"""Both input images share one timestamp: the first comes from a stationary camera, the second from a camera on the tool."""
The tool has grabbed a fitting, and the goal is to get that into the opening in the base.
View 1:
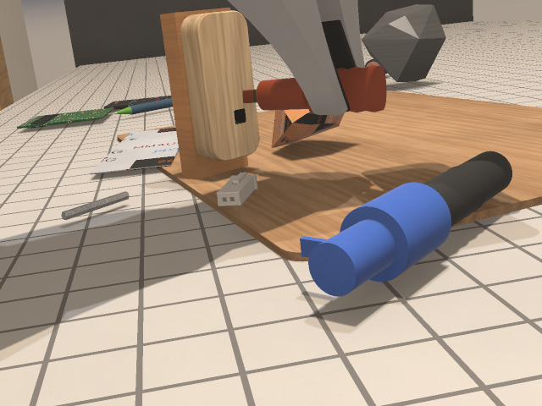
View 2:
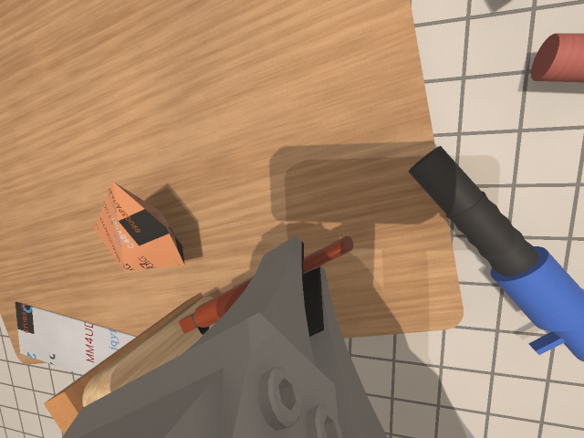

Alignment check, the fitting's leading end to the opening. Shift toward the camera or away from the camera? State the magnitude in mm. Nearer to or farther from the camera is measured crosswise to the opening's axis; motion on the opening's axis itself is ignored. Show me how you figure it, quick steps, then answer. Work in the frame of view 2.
View 2: tip at [185, 324], opening at [202, 325]
View 1: tip at [247, 96], opening at [240, 116]
Let g be the gap along the axis, d the offset away from view 2's camera, and s the offset downward in view 2
s ≈ -3.9 mm
In view 2 it looks -5.8 mm out along the axis: 0.74 g + 0.67 d + 0.01 s = -5.8
In view 1 it looks -9.1 mm across the axis (down is positive): 1.0 d + 0.04 s = -9.1
Solving: g = 0.3 mm, d = -8.9 mm
=> away, 8.9 mm
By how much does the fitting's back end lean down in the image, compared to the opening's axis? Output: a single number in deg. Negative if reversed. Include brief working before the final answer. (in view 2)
Tip at [185, 324]
50 mm back along its center line: [278, 278]
If it were straight, that would be at [279, 272]
The difference has a component of 4.9 px down in the image
At about 2.73 px/mm, that's 4.9 / 2.73 = 1.8 mm
Its back end leans asin(1.8 / 50) = 2° that way, so its tip points up in the image
=> 2
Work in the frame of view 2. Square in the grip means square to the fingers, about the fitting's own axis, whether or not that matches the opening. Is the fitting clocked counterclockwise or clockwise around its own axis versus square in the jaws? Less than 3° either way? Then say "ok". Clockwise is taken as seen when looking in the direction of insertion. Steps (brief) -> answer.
Across its tip, its midline runs from [182, 318] to [188, 331]
Square in the fingers, that would run from [180, 320] to [190, 328]
So it's rolled about 27° clockwise
=> clockwise
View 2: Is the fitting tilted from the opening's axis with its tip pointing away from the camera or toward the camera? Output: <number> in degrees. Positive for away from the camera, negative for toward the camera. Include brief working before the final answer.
If it were straight, the fitting would be seen about 45° from end-on
It's seen about 42° from end-on
Its back end leans 45 - 42 = 3° toward the camera, so its tip points away from the camera
=> 3
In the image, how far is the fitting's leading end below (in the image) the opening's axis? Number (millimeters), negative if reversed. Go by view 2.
-3.9
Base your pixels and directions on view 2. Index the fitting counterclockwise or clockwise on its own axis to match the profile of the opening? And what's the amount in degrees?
counterclockwise, 6°
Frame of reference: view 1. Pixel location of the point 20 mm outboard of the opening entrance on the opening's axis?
[269, 118]
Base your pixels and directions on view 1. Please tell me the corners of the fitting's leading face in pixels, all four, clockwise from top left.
[242, 90], [252, 89], [253, 102], [243, 103]
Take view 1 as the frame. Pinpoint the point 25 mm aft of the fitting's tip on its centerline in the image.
[284, 94]
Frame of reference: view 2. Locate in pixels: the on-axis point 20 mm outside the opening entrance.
[235, 307]
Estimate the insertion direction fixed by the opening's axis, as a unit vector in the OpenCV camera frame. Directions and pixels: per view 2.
[-0.82, 0.50, 0.29]
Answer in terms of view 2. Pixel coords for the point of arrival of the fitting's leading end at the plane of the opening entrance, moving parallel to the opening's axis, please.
[185, 325]
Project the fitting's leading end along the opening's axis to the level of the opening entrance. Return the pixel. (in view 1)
[247, 96]
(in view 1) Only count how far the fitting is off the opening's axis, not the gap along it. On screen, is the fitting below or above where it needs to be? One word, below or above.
above
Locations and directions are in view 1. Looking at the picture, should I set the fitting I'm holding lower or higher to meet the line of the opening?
lower
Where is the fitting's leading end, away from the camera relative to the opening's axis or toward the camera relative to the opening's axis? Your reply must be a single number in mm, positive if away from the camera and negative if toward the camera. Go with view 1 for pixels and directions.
3.7
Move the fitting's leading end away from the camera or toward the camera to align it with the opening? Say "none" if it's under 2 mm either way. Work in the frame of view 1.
toward
